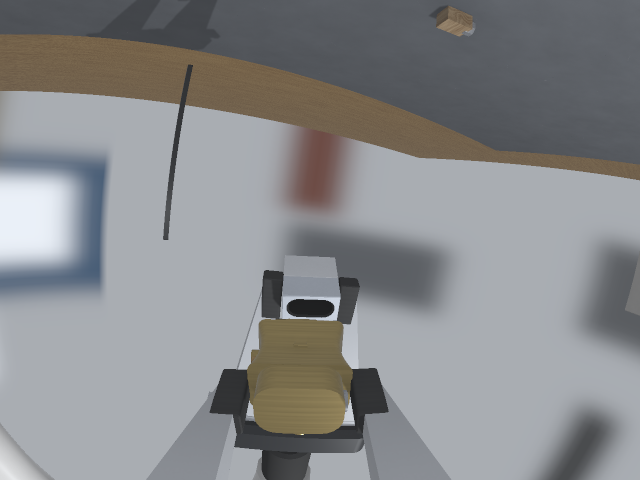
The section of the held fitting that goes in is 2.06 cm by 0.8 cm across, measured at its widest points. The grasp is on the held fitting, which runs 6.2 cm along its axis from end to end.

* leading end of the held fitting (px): (301, 325)
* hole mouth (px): (310, 308)
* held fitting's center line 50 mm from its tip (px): (299, 390)
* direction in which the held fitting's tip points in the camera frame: [-0.02, -0.27, 0.96]
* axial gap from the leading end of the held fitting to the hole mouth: 12 mm
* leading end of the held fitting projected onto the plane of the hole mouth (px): (301, 309)
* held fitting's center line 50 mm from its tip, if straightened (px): (301, 413)
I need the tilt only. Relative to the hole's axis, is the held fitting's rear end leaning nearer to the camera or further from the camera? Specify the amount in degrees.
nearer, 16 degrees
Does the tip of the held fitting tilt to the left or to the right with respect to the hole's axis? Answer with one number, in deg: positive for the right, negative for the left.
+1
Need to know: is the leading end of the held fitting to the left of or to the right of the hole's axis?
left
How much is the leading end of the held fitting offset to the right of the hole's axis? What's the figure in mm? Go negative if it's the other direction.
-5
